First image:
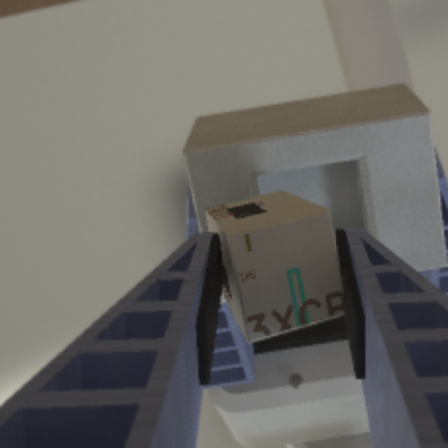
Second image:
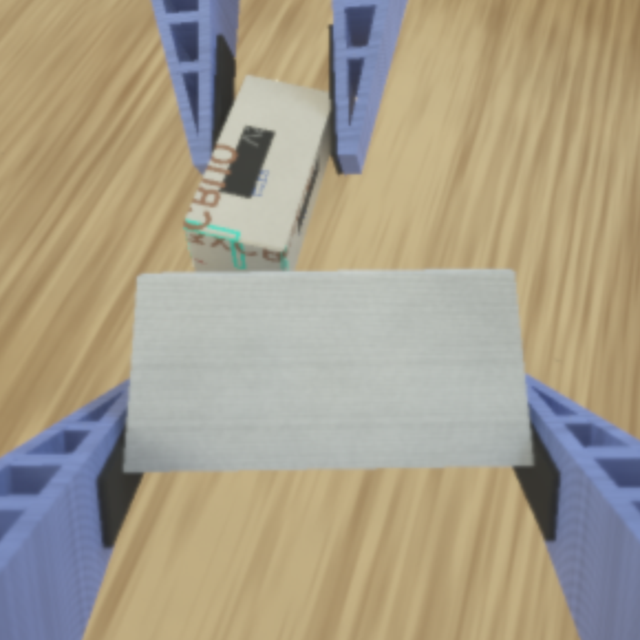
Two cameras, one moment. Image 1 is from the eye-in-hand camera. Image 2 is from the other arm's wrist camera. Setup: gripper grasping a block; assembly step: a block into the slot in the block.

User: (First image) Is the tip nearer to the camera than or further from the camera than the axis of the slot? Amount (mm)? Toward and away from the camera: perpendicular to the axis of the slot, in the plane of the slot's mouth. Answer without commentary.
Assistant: further, 1.5 mm

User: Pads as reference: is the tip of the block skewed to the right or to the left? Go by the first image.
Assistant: left
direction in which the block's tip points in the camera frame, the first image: [-0.24, 0.08, 0.97]

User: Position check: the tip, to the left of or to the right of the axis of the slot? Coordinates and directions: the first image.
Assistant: left
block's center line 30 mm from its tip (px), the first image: [279, 265]
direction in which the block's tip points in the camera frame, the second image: [-0.24, 0.81, -0.53]
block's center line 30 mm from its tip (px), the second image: [281, 141]
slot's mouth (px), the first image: [315, 218]
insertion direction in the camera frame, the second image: [0.01, 0.95, -0.30]
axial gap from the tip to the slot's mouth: 5.8 mm
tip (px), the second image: [236, 265]
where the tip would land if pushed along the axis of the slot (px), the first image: [252, 227]
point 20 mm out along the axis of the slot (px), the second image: [318, 190]
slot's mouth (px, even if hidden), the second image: [319, 294]
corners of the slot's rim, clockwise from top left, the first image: [255, 179], [359, 162], [372, 255], [273, 272]

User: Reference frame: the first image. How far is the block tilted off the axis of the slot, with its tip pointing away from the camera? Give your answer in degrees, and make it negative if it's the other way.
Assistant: 17

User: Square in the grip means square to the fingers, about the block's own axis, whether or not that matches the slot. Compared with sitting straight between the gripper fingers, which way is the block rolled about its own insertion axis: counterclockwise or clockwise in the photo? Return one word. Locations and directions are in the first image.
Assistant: counterclockwise

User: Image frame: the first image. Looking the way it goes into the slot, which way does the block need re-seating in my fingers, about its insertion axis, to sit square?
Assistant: Clockwise
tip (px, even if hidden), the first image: [251, 238]
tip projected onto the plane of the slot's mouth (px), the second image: [235, 296]

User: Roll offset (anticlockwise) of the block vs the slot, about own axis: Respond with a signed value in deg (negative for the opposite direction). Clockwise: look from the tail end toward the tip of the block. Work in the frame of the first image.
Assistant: 0
